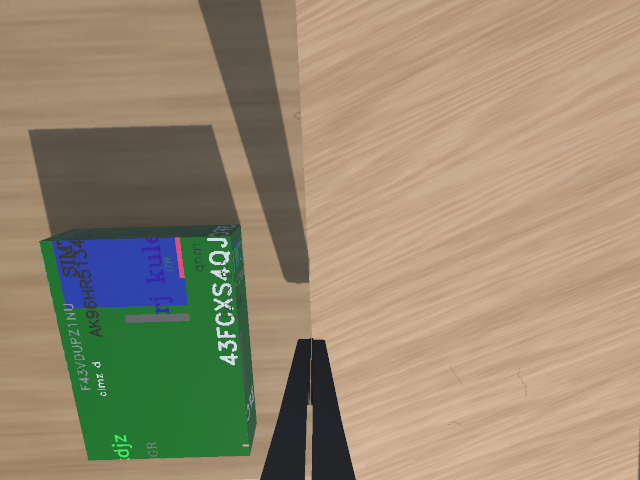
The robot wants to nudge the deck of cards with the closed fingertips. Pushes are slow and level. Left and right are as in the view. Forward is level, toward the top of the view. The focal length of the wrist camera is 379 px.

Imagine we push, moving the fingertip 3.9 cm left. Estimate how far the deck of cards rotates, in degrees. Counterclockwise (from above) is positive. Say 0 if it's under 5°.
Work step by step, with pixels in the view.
The push goes from (311, 345) to (210, 346).
In the view, it goes mostly left.
The center of mass is at (162, 344). Projected to the push's height, it's at (160, 348).
The push's line passes through the center of mass.
Pushing left, through the center of mass, slides it with almost no turn.
Answer: 0
